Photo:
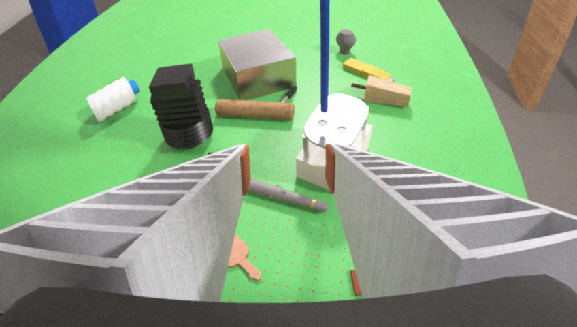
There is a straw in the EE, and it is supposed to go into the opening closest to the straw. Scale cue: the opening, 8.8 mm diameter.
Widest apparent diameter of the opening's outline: 10 px
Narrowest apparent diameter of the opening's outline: 7 px
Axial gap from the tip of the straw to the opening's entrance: 13.7 mm
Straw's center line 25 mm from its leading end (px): (324, 87)
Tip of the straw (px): (324, 110)
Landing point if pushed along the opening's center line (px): (324, 121)
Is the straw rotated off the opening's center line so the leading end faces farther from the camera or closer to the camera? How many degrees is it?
2 deg farther
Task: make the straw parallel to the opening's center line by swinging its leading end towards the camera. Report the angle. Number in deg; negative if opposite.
2
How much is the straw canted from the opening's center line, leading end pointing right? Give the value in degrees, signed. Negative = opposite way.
-1
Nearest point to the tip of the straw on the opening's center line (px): (322, 111)
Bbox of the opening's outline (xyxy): [317, 119, 327, 126]
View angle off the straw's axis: 44 deg
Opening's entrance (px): (322, 122)
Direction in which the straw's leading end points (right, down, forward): [0.07, 0.57, 0.82]
